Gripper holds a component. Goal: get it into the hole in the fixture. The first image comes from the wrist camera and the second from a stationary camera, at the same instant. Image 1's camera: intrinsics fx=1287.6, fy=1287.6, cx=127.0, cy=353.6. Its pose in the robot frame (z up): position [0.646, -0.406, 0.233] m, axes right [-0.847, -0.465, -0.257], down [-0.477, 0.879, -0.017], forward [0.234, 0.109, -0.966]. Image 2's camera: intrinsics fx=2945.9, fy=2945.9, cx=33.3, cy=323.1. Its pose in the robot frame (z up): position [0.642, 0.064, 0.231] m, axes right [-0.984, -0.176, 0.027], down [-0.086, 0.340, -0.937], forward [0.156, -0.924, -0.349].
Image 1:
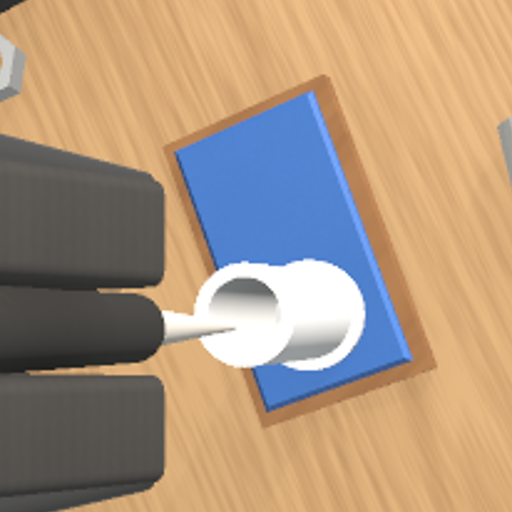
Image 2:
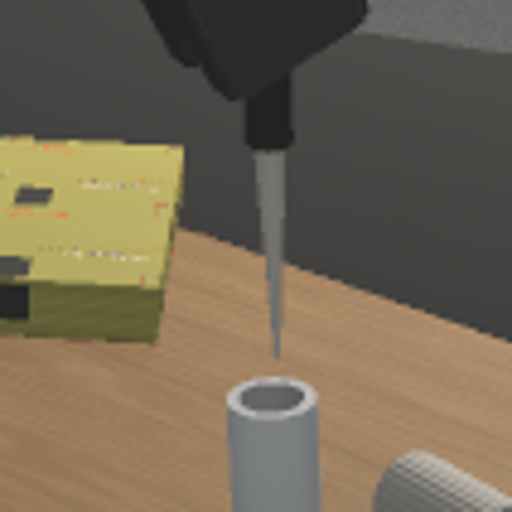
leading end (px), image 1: (232, 327)
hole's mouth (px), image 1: (243, 314)
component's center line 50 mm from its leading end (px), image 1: (94, 328)
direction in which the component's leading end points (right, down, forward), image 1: [0.37, -0.02, 0.93]
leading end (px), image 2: (277, 359)
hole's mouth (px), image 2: (271, 397)
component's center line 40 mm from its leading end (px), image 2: (269, 135)
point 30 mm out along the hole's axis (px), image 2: (264, 234)
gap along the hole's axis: 7.9 mm
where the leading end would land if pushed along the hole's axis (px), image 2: (279, 401)
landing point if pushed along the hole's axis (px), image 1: (248, 326)

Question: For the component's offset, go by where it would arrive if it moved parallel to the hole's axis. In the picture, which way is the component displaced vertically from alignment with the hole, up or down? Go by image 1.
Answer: Down

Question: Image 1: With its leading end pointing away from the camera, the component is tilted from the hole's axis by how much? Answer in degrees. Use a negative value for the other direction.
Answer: 0

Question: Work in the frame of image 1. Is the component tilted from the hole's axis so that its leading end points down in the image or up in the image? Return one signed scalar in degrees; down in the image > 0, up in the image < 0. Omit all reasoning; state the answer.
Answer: 0

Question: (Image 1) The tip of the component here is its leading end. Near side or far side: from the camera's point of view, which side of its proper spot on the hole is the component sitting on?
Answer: Near side

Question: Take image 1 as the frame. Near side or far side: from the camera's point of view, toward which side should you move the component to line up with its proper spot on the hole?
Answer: Far side
